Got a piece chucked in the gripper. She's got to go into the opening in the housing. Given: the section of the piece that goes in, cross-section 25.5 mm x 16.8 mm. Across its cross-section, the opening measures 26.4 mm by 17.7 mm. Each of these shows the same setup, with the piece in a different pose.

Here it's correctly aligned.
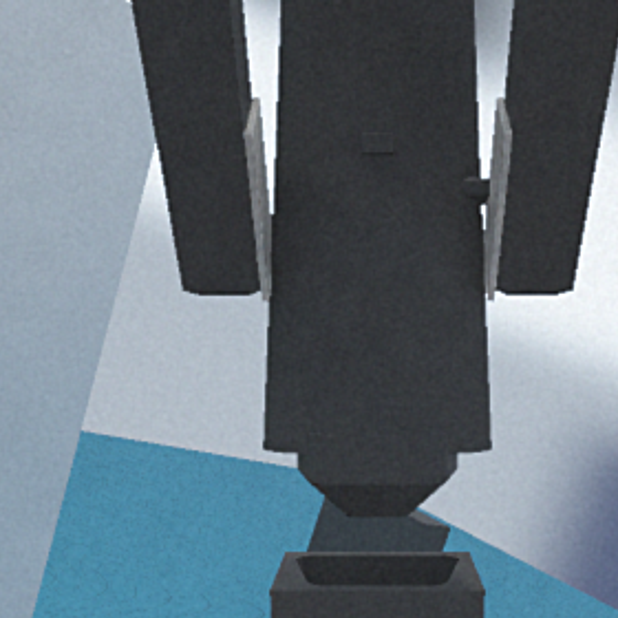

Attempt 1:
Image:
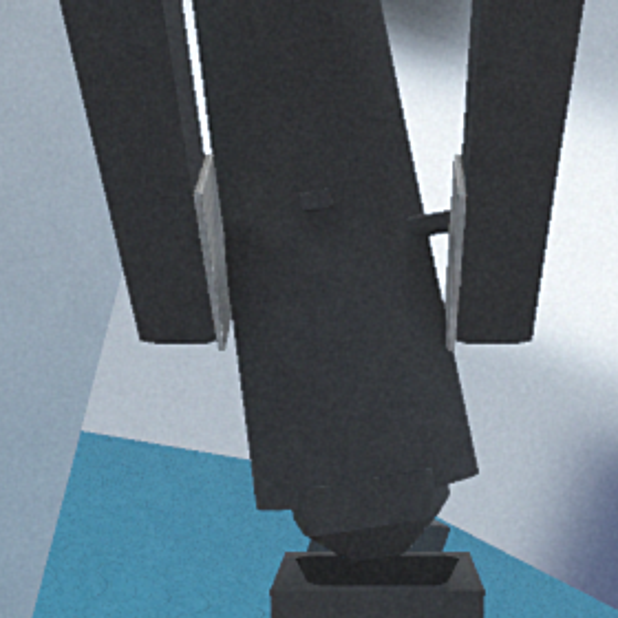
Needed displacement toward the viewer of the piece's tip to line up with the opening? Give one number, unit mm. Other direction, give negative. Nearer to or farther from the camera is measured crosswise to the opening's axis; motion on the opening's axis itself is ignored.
0.4
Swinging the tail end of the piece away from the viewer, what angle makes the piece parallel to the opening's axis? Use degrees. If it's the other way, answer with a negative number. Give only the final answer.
0
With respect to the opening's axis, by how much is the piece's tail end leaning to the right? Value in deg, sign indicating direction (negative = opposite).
-9
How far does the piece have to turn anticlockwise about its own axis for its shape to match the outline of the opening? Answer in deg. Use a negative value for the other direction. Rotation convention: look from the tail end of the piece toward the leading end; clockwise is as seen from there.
0
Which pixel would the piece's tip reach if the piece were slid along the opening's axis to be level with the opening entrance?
(377, 568)
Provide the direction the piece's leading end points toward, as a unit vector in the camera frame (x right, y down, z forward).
[0.16, 0.96, 0.23]

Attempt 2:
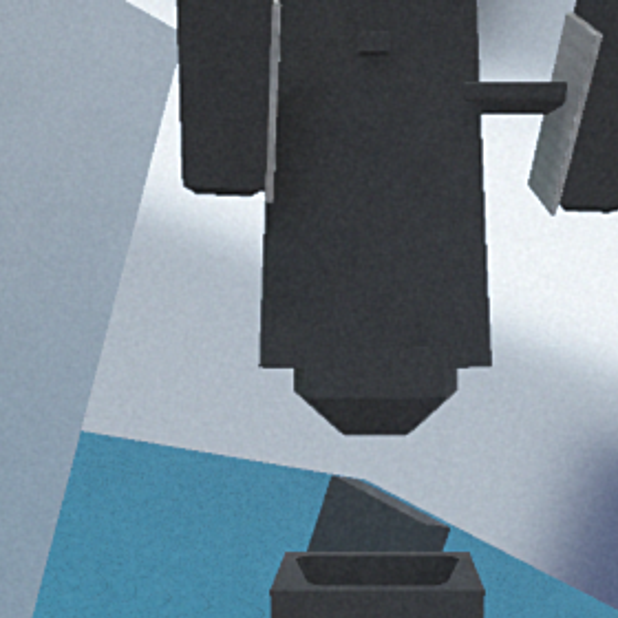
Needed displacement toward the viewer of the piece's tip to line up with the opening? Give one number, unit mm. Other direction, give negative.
0.1
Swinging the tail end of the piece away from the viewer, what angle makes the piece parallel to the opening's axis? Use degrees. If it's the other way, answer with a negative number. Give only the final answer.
0
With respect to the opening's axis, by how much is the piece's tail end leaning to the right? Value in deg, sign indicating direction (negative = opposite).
0
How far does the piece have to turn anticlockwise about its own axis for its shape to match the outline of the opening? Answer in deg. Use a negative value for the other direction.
0
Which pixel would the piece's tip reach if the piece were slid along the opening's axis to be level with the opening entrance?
(375, 569)
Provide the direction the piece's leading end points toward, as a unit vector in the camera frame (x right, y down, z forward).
[0.00, 0.97, 0.22]

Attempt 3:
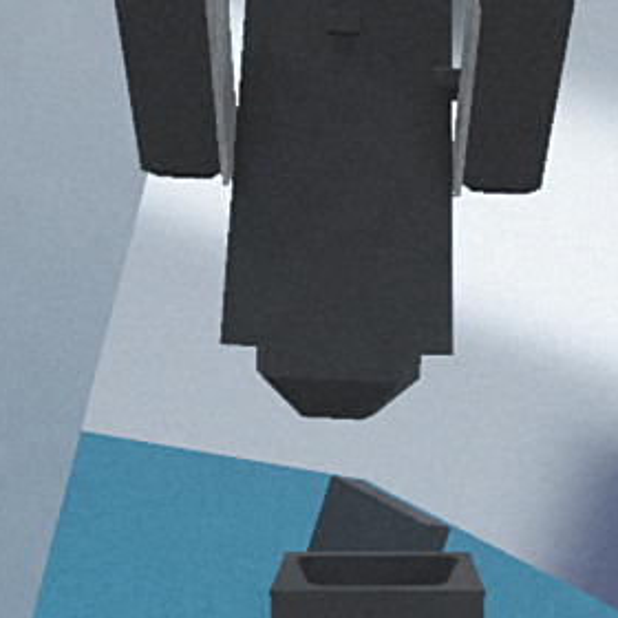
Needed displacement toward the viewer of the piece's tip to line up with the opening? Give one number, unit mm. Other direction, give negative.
0.6
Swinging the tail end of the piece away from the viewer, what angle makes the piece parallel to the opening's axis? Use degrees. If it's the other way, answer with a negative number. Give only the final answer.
0
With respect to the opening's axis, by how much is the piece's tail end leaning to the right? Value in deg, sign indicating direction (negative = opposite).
3
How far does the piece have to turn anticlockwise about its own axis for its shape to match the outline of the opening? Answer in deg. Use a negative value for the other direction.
1
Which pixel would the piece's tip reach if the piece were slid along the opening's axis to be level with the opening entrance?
(335, 568)
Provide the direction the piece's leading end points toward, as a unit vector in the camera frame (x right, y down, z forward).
[-0.05, 0.97, 0.22]

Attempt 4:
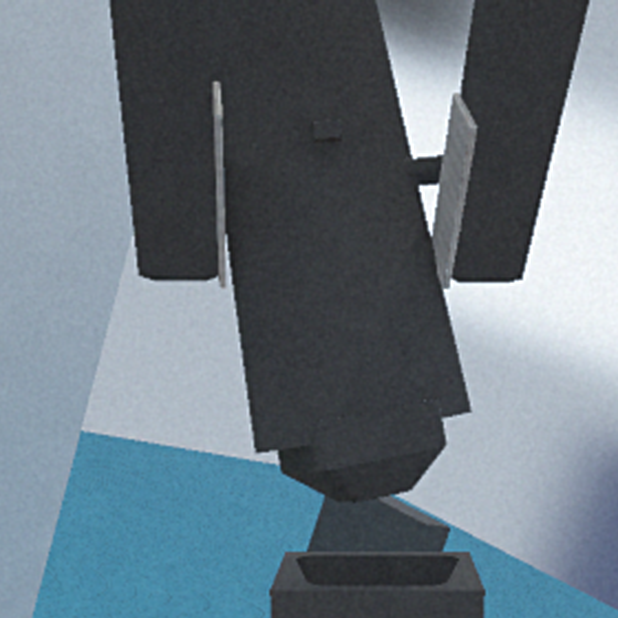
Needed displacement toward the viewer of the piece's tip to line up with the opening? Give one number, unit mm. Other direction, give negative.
0.4
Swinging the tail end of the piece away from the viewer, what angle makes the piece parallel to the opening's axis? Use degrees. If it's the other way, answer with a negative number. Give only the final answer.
-4
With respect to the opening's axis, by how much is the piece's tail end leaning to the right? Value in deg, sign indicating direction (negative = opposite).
-10
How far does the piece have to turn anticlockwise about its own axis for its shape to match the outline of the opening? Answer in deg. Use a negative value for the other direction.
-18
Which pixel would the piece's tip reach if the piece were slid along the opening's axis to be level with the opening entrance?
(378, 569)
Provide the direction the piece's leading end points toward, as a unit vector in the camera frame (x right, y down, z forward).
[0.18, 0.97, 0.14]

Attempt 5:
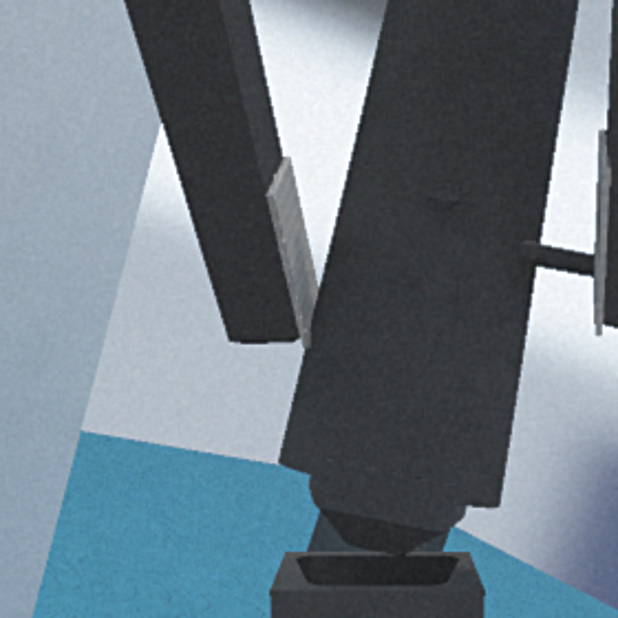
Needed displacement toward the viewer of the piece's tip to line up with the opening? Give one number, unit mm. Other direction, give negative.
0.2
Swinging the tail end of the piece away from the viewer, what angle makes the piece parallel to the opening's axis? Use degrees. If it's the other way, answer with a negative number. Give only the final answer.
1
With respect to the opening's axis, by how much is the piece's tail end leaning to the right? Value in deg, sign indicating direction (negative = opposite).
11
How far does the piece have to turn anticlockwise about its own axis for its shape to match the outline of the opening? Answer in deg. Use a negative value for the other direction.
4
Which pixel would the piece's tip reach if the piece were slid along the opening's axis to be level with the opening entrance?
(376, 569)
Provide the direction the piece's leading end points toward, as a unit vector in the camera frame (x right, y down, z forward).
[-0.19, 0.96, 0.23]

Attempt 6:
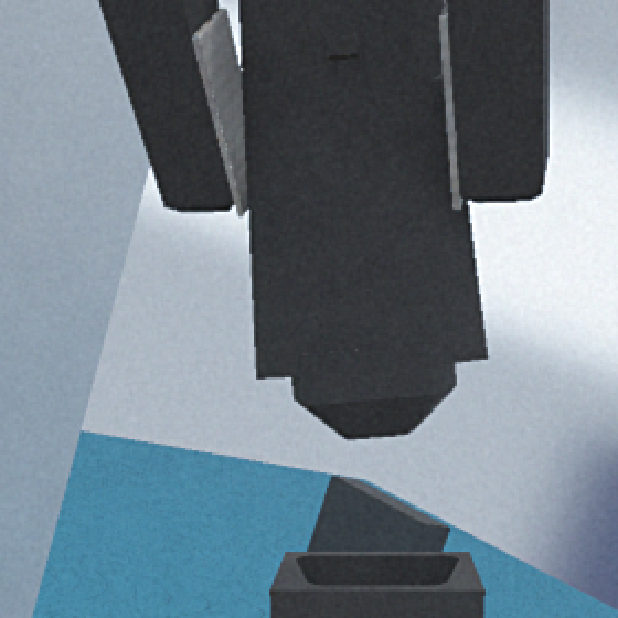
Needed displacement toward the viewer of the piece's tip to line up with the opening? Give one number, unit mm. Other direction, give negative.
-0.1
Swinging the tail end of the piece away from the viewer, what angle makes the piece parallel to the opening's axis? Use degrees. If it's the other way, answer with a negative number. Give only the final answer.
0
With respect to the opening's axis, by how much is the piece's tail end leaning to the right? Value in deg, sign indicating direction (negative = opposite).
-5
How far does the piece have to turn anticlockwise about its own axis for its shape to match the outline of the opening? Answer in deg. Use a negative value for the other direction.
1
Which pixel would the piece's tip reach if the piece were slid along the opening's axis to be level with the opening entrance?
(377, 569)
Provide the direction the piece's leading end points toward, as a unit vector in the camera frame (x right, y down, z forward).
[0.09, 0.97, 0.22]

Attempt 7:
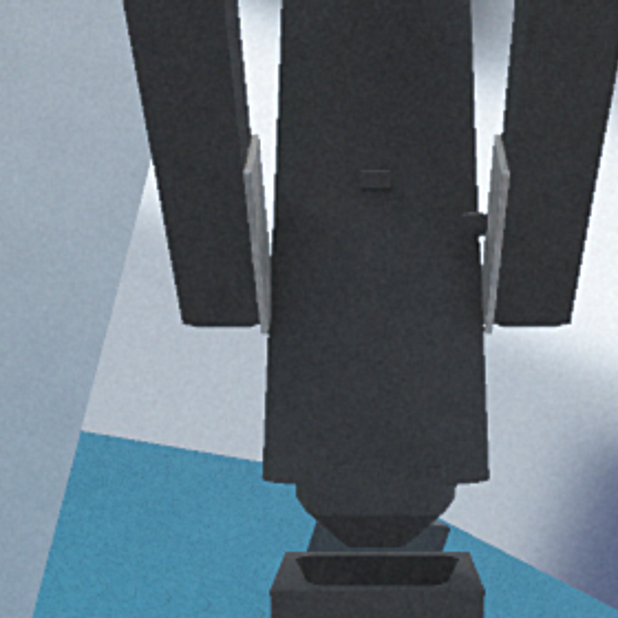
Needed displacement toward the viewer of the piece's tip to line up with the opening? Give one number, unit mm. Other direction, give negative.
-0.3
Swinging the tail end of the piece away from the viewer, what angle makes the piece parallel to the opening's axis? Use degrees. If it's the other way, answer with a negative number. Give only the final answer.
0
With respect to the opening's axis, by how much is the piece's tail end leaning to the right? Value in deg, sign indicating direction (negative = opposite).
0
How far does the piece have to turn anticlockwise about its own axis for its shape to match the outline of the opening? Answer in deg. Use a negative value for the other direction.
0
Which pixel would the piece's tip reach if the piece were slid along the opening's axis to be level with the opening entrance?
(375, 570)
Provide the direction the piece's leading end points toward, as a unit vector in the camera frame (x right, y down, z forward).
[0.00, 0.97, 0.22]
